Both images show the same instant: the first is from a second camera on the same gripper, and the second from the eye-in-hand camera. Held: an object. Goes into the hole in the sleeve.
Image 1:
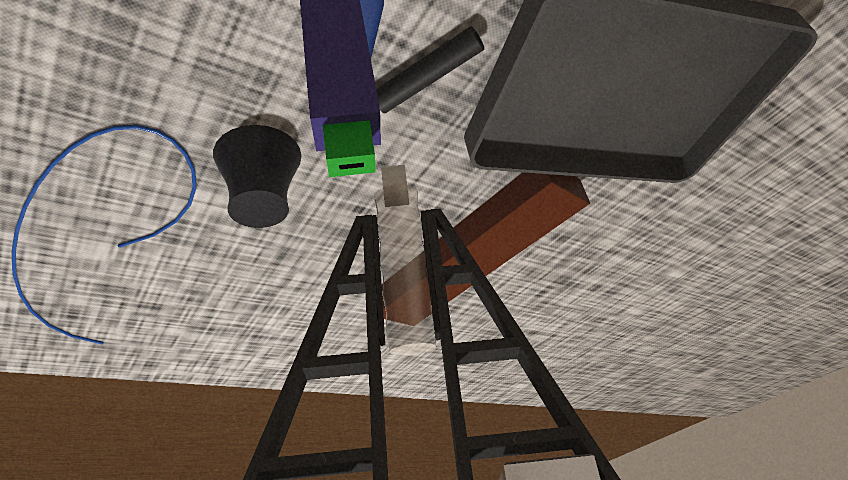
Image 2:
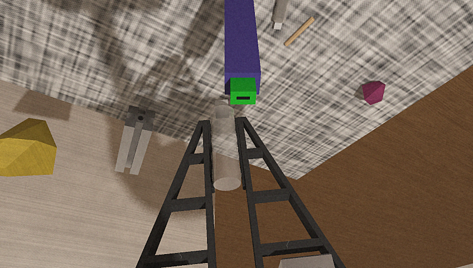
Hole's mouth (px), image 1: (351, 166)
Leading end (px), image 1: (393, 167)
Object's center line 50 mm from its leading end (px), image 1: (412, 346)
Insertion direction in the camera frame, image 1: [-0.17, -0.87, 0.47]
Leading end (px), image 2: (221, 101)
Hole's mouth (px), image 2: (243, 98)
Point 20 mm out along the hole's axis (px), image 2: (245, 125)
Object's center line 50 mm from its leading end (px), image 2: (227, 182)
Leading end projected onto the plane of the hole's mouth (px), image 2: (221, 98)
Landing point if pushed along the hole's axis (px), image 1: (391, 161)
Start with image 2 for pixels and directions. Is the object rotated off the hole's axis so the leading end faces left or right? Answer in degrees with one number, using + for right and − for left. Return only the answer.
-3
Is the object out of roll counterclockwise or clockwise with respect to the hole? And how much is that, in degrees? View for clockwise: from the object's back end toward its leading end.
Counterclockwise, 3 degrees
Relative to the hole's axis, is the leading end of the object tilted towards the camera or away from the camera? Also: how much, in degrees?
Away, 1 degree
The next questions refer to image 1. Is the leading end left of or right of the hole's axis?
Right
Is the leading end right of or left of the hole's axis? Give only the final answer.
Right
